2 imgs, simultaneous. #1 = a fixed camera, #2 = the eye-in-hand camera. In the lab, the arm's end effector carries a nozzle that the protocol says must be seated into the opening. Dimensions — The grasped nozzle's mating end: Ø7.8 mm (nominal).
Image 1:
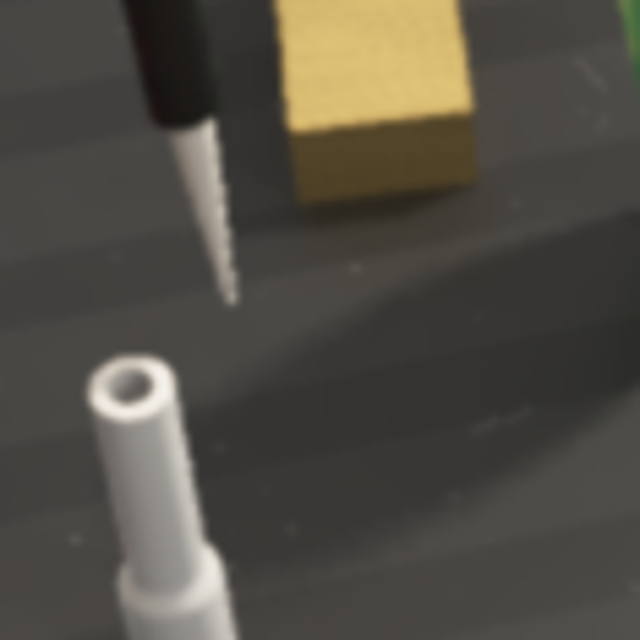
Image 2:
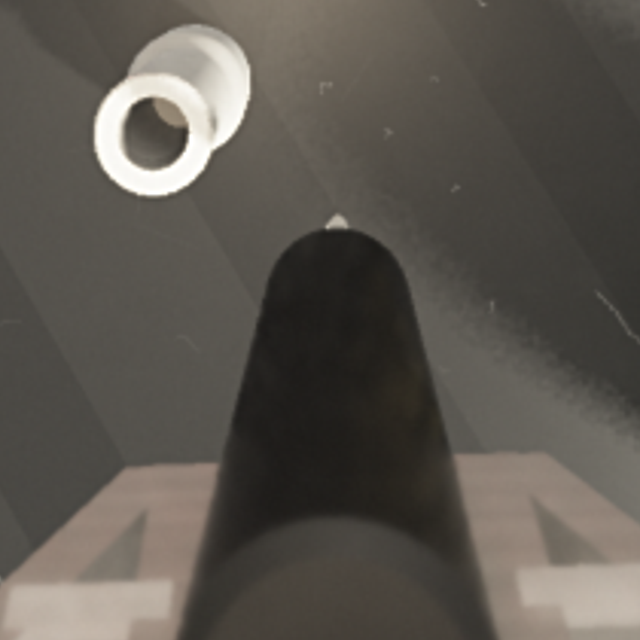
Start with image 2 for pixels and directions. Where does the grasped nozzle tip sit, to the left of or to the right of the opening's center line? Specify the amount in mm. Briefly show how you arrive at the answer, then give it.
Tip at (337, 222), opening at (153, 133)
Gap along the axis ≈ 2.5 mm
Pushed straight in, it lands at (337, 218)
Its miss has a component of 184.3 px to the right
Scale that way ≈ 8.48 px/mm
Offset = 184.3 / 8.48 = 21.7 mm
So: 21.7 mm right

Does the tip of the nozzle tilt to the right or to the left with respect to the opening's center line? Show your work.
Tip at (337, 222)
50 mm back along its center line: (337, 305)
If it were straight, that would be at (355, 324)
The difference has a component of 17.5 px to the left
At about 12.0 px/mm, that's 17.5 / 12.0 = 1.5 mm
Its tail end leans asin(1.5 / 50) = 2° that way, so its tip points to the right
So: Right

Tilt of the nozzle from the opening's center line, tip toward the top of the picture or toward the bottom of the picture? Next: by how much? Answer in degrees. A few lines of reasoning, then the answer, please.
Tip at (337, 222)
50 mm back along its center line: (337, 305)
If it were straight, that would be at (355, 324)
The difference has a component of 18.8 px toward the top of the picture
At about 12.56 px/mm, that's 18.8 / 12.56 = 1.5 mm
Its tail end leans asin(1.5 / 50) = 2° that way, so its tip points toward the bottom of the picture
So: 2° down

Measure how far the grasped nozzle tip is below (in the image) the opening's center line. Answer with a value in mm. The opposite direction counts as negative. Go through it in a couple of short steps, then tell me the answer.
Tip at (337, 222), opening at (153, 133)
Gap along the axis ≈ 2.5 mm
Pushed straight in, it lands at (337, 218)
Its miss has a component of 84.6 px toward the bottom of the picture
Scale that way ≈ 8.76 px/mm
Offset = 84.6 / 8.76 = 9.7 mm
So: 9.7
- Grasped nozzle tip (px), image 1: (230, 299)
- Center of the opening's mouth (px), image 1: (130, 386)
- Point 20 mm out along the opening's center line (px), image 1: (114, 310)
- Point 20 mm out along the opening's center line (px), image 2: (135, 155)
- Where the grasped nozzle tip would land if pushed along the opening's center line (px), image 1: (231, 308)

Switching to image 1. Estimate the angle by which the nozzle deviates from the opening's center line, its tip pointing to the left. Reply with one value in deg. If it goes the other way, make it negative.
-2
